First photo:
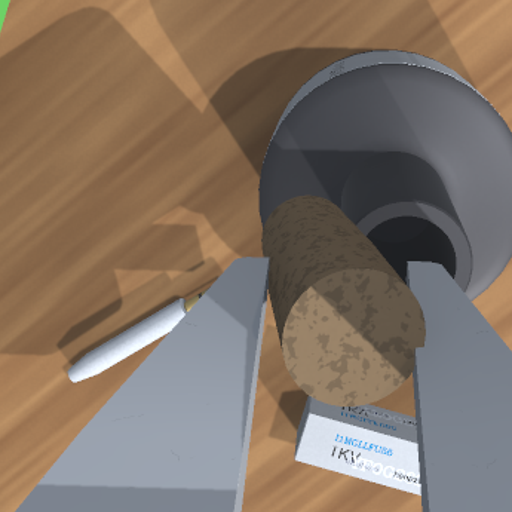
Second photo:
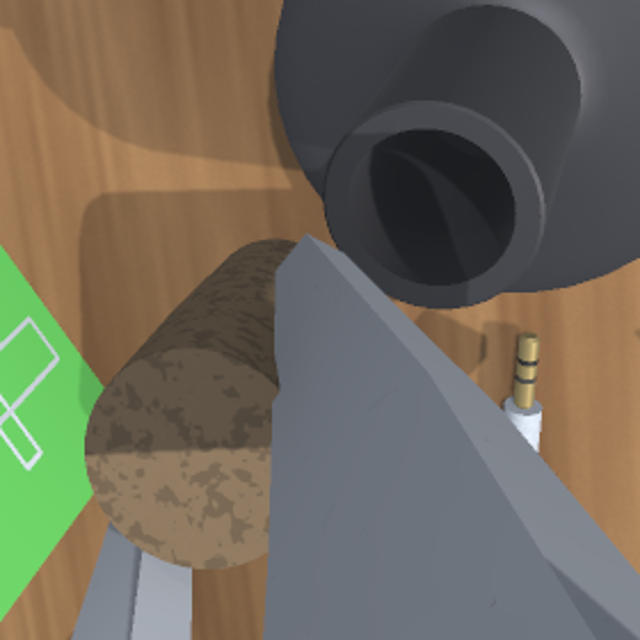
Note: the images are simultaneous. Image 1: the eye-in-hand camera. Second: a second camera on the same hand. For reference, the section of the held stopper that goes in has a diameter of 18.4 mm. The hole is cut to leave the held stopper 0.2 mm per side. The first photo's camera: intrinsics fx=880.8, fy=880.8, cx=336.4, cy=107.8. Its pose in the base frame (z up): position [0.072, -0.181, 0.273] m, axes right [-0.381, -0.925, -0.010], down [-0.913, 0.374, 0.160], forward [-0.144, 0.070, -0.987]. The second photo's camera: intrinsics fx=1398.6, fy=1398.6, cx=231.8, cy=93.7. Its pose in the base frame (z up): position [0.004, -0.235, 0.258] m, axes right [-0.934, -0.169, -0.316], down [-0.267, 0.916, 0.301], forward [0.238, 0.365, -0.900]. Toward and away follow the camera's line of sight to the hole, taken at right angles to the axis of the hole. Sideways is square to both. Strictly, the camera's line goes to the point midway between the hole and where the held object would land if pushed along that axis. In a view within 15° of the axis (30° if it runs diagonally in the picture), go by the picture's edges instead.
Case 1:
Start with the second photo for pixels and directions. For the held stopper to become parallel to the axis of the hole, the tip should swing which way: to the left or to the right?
Right
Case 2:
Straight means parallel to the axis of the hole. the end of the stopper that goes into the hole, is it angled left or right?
left
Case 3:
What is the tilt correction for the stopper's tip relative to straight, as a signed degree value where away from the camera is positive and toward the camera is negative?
-11°
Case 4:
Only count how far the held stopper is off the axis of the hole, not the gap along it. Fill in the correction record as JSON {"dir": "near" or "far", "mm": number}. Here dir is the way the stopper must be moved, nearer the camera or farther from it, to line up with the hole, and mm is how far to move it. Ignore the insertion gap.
{"dir": "near", "mm": 17.4}
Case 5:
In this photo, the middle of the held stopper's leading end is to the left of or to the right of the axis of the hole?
Left
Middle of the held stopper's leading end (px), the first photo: x=306, y=238
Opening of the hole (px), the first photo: x=406, y=264
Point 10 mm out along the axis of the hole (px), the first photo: x=410, y=283
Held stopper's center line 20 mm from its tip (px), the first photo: x=325, y=278
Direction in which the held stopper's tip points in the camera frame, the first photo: [-0.19, -0.17, 0.97]
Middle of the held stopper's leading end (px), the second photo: x=278, y=307
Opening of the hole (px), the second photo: x=430, y=208
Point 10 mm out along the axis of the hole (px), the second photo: x=412, y=244
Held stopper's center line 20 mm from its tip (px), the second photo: x=245, y=369
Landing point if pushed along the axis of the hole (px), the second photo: x=292, y=285
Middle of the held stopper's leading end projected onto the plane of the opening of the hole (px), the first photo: x=307, y=228
